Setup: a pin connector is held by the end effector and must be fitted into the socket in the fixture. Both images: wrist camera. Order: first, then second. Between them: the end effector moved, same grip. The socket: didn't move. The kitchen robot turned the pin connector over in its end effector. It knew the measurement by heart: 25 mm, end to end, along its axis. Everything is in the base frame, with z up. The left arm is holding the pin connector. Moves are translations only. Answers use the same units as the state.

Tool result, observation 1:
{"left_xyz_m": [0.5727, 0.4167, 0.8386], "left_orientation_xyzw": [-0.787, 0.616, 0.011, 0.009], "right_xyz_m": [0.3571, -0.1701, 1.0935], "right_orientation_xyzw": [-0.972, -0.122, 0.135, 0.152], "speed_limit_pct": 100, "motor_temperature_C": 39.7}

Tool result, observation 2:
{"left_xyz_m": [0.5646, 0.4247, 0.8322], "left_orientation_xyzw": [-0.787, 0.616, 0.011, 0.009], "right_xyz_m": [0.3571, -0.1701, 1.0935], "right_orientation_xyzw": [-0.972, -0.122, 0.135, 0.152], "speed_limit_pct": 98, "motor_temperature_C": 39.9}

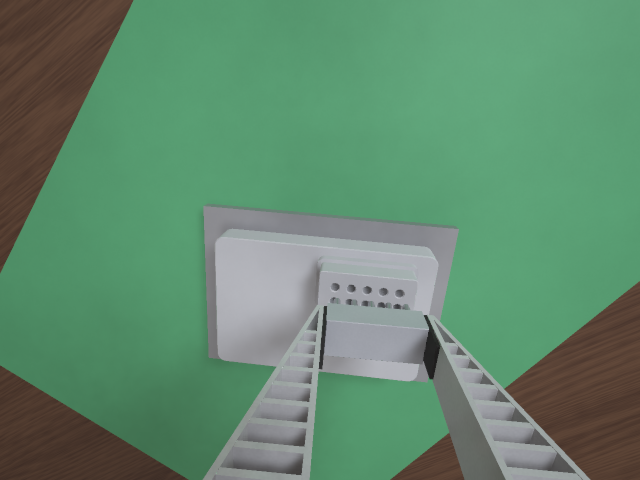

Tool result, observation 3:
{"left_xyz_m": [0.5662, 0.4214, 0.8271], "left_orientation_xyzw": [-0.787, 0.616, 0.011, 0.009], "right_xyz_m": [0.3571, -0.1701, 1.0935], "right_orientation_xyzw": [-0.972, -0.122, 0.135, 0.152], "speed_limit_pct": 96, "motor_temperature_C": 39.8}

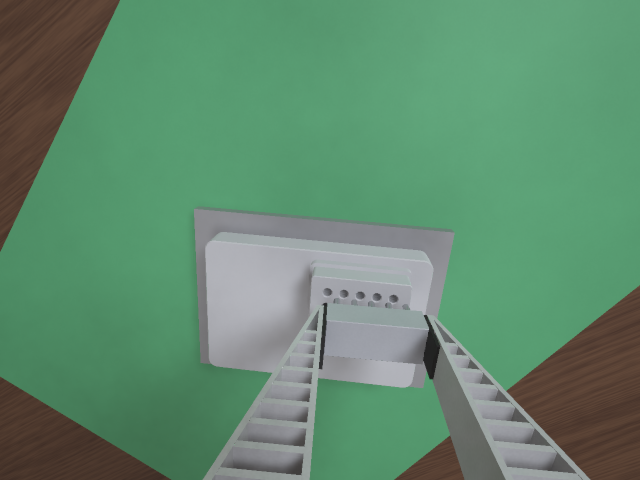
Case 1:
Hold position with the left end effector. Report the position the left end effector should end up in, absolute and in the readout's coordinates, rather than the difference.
[0.5662, 0.4214, 0.8271]
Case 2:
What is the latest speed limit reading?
96%
